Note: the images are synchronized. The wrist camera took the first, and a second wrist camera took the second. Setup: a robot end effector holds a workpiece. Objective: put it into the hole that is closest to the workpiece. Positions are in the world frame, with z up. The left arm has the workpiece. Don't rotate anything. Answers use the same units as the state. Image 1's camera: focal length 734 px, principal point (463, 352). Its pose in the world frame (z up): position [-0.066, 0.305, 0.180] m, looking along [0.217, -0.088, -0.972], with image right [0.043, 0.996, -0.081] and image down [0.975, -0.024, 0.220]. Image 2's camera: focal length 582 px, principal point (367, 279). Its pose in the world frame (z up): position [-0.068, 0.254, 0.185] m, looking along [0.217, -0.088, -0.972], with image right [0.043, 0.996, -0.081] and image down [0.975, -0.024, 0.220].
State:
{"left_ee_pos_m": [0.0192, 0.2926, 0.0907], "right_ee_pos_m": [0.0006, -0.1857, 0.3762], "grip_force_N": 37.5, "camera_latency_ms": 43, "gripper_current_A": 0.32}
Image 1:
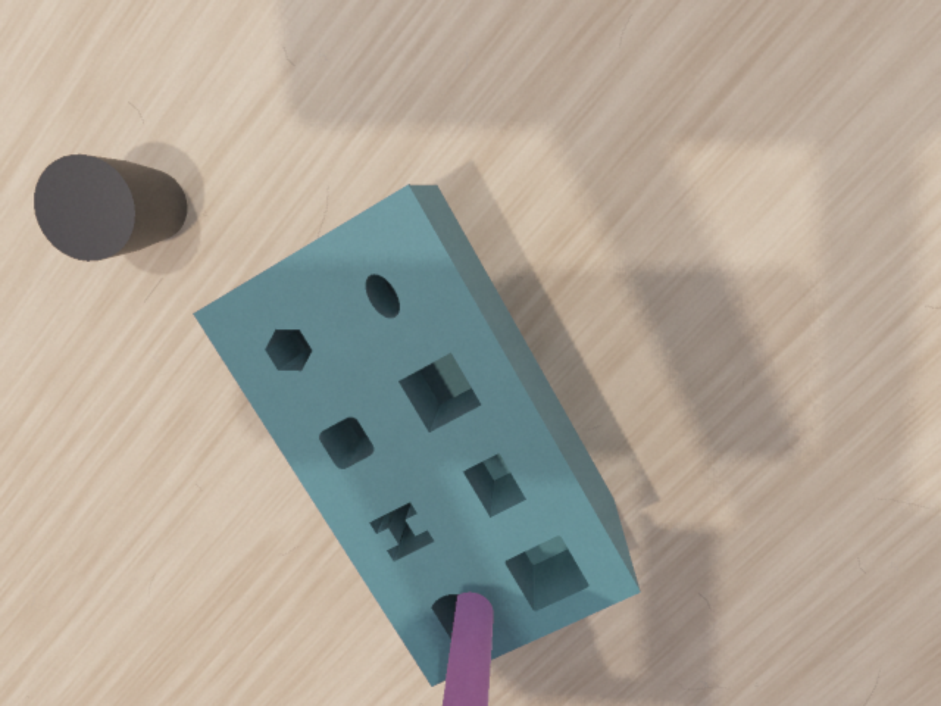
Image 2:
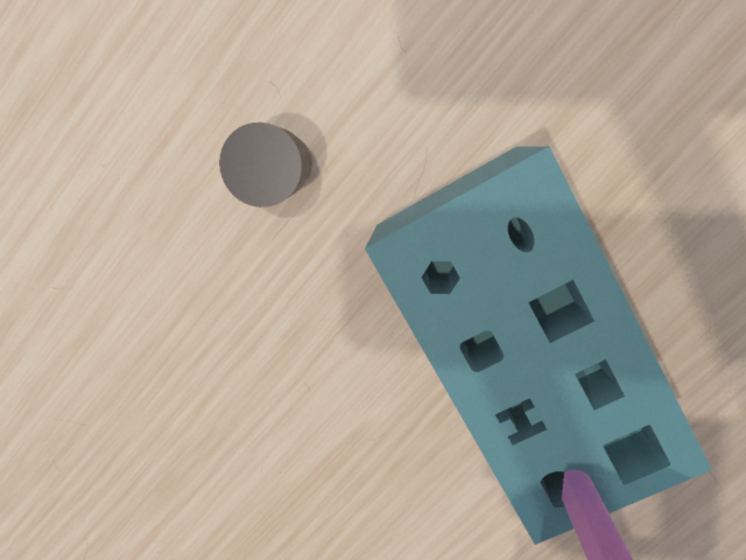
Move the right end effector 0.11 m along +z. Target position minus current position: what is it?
[0.0000, 0.0000, 0.1100]

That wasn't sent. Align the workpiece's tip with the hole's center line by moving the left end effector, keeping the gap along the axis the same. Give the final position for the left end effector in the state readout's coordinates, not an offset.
[0.0210, 0.2892, 0.0907]
